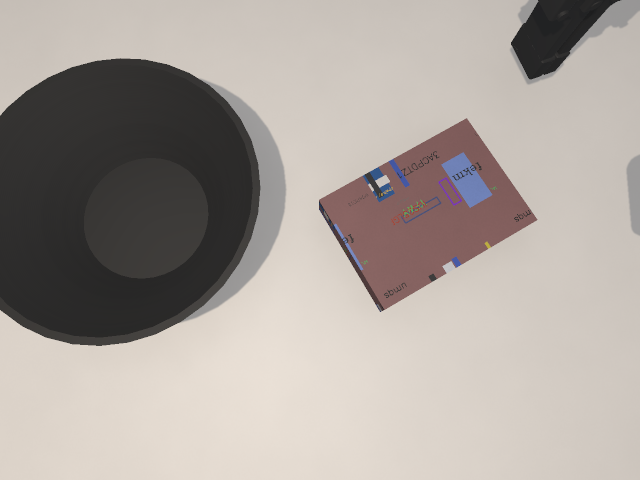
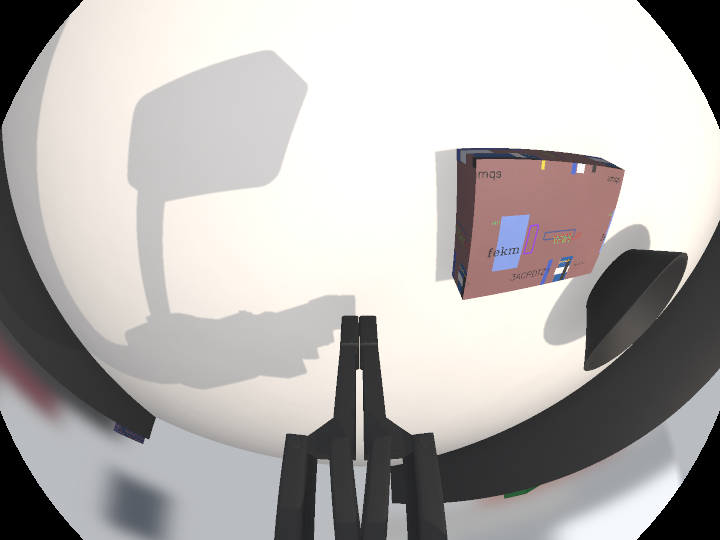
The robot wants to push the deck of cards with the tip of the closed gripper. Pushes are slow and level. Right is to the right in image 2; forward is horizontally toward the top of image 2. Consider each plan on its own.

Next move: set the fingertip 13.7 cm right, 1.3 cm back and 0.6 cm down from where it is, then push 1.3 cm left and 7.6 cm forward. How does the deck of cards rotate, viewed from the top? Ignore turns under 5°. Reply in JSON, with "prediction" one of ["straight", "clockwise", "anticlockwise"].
{"prediction": "anticlockwise"}

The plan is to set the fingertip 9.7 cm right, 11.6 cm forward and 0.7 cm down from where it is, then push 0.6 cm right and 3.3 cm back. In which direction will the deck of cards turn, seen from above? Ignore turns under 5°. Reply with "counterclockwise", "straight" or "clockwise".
clockwise

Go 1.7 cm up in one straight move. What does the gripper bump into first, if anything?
Nothing
